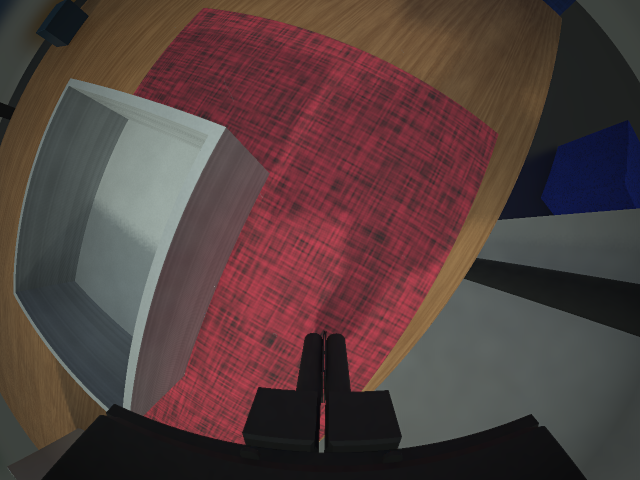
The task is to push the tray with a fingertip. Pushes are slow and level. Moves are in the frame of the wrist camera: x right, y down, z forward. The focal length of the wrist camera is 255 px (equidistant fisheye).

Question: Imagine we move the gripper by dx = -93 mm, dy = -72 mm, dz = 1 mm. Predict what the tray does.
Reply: It slides, and turns counterclockwise by about 25° (seen from above).

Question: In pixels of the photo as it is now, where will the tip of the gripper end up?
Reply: (152, 199)

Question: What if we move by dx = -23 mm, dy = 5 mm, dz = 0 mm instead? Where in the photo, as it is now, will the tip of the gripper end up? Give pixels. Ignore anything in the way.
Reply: (277, 352)
